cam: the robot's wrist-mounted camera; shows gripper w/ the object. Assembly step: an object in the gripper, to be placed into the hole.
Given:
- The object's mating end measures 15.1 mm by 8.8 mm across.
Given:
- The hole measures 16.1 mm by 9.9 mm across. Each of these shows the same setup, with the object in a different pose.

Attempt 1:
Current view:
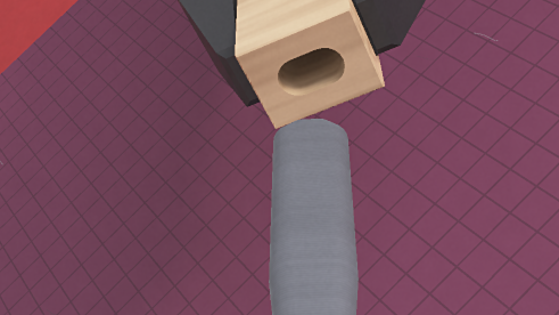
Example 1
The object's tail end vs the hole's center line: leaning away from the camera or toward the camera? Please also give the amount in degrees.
1 degree away
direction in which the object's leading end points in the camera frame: [-0.01, -0.67, 0.75]

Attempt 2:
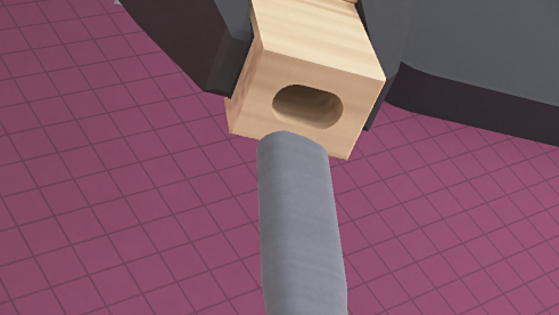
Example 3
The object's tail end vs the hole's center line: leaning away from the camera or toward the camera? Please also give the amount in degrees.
3 degrees toward
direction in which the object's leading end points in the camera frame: [-0.06, -0.63, 0.78]

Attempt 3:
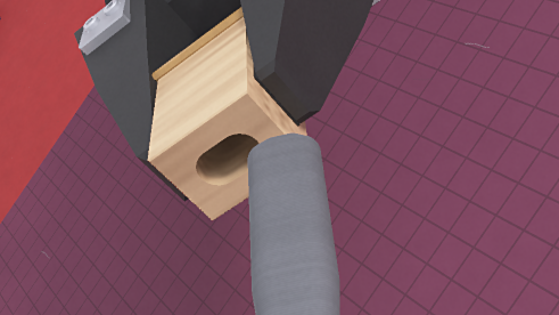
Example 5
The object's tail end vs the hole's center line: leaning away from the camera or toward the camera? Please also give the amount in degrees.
0 degrees
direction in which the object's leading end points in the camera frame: [-0.07, -0.62, 0.78]

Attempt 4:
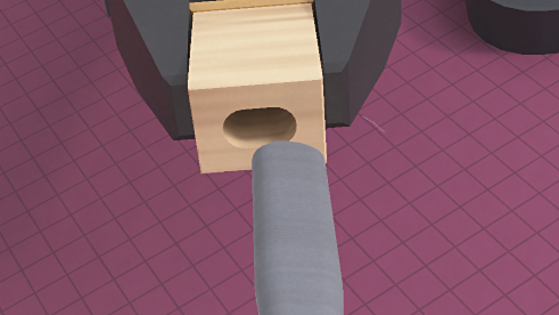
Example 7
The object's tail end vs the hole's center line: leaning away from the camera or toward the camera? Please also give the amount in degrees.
2 degrees toward
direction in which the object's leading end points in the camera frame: [-0.06, -0.61, 0.79]
